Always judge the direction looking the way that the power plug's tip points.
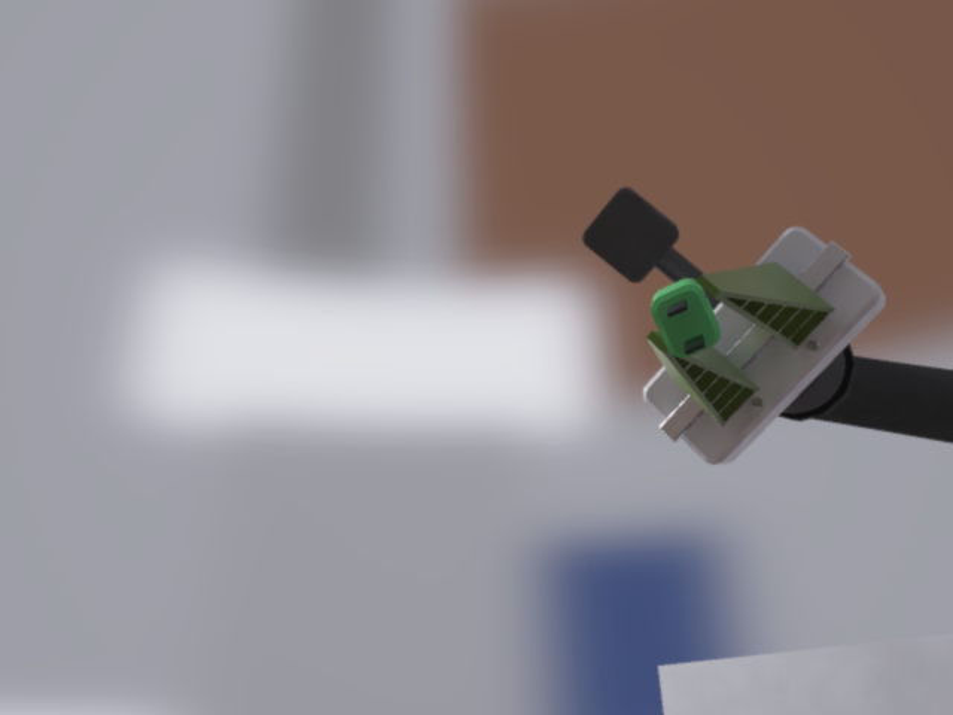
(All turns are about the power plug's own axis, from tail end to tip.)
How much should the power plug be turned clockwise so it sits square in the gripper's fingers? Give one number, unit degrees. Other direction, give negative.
25
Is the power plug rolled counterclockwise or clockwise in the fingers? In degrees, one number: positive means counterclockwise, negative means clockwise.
25
